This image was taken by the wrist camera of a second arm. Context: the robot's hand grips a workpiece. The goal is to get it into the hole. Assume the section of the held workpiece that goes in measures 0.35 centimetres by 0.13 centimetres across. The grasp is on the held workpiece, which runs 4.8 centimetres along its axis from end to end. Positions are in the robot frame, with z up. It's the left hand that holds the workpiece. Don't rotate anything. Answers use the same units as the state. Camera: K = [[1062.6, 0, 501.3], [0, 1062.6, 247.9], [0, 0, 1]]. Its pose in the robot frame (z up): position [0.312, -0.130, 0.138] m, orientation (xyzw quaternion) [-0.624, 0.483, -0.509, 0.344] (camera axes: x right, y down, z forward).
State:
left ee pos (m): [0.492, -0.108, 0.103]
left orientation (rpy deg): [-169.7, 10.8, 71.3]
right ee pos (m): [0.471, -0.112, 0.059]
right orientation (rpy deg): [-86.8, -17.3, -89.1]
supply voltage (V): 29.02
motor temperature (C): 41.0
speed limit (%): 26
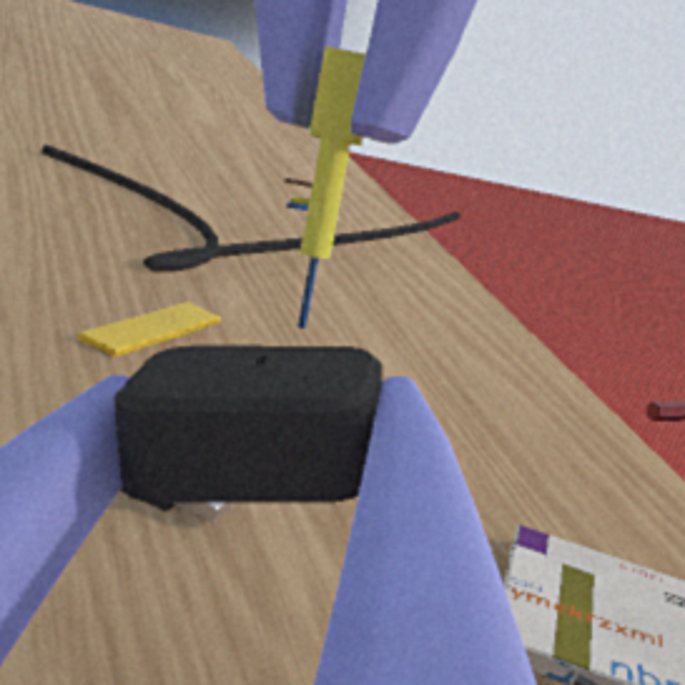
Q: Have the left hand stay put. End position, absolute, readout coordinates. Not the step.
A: [0.492, -0.108, 0.103]
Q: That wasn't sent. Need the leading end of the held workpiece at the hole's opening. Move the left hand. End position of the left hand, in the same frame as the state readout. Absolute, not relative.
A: [0.477, -0.105, 0.101]
